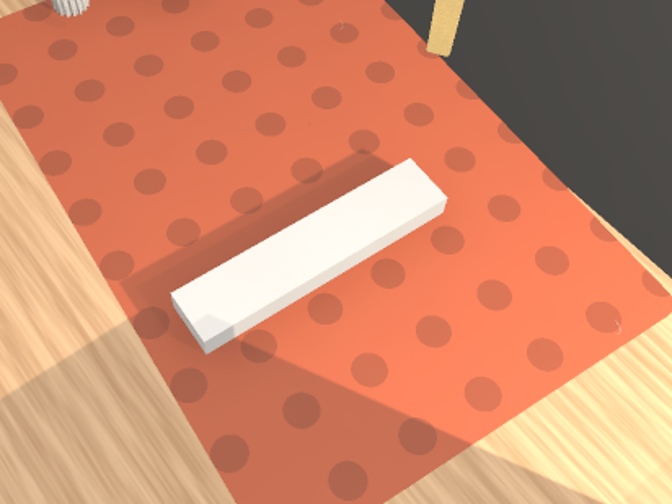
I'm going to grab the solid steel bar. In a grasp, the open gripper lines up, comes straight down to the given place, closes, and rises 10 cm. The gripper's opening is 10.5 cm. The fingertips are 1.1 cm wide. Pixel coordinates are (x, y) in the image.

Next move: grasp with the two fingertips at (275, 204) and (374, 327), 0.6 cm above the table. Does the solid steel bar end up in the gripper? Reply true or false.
true
